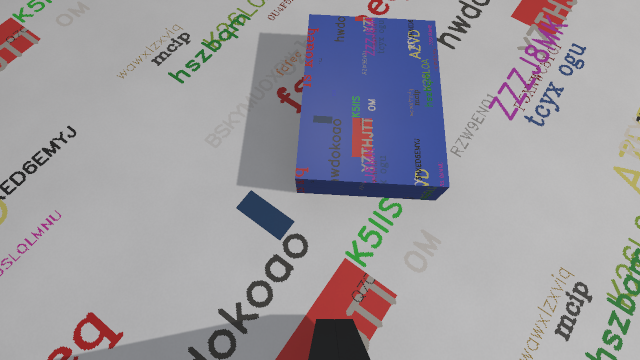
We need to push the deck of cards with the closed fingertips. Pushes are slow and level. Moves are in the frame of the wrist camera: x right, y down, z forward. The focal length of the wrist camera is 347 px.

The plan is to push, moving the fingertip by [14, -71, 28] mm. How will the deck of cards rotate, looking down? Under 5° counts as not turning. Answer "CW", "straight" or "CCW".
straight
